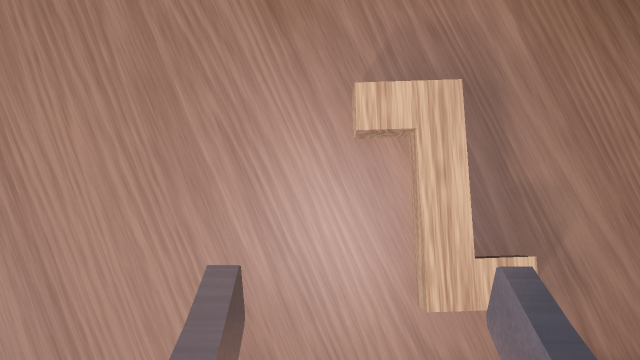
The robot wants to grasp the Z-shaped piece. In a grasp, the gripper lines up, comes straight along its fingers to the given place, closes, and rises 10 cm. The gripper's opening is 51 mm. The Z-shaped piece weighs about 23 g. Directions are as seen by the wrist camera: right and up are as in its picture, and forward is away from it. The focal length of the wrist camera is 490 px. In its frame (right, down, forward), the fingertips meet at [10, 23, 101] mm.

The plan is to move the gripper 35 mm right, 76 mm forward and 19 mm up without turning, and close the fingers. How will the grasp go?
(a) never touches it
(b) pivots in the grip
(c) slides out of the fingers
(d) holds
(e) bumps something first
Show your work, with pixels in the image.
Open fingertips: [373, 191] and [515, 191]
Their height above the table: 18 mm
Way in: clear.
The fingers overlap it by 3 mm from their tips.
Width at the pads: 17 mm
Once gripped, the pads press on it head-on.
Weight: about 23 g
Center of mass: [439, 194]
The pads can hold that.
Answer: d

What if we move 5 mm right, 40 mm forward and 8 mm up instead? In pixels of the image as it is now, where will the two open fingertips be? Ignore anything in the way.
[284, 230] and [461, 231]
